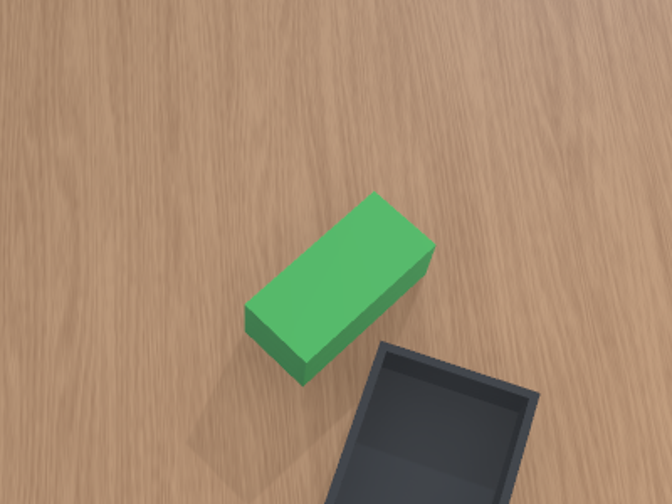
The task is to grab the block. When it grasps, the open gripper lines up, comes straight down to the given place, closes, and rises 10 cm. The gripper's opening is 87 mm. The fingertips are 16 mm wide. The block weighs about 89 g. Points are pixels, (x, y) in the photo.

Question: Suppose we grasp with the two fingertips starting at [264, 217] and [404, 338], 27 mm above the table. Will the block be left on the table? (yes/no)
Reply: no
